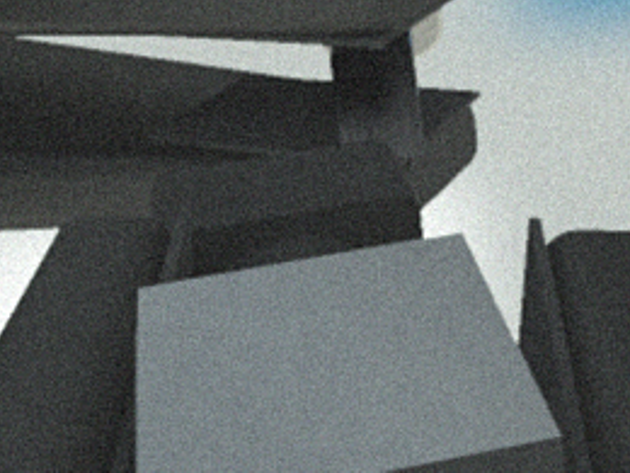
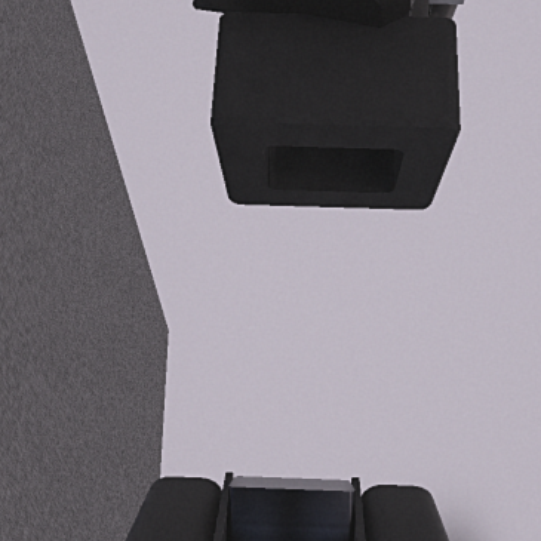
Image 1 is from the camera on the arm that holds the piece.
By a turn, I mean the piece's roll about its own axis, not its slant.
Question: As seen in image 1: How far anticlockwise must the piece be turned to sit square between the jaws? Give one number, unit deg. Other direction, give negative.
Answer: -8

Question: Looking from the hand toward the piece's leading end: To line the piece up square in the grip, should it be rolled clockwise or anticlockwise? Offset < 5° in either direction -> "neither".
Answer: Clockwise
